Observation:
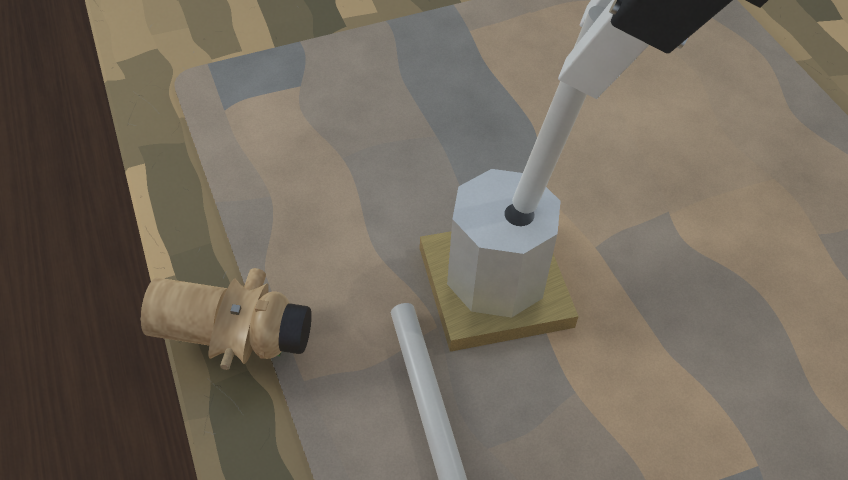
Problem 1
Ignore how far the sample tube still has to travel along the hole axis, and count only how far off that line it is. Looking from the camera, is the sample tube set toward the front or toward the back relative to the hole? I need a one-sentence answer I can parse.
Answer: It is set toward the back.

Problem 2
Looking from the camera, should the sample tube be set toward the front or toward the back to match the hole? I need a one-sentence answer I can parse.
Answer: It should be set toward the front.

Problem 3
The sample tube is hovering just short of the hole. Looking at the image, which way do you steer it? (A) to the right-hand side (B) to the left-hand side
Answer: B

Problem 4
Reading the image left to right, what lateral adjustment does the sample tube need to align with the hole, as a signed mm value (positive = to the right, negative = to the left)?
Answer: -1.2 mm

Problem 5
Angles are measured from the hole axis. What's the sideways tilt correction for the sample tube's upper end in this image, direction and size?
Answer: Left, 9°

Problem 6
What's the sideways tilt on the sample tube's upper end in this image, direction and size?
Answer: Right, 9°
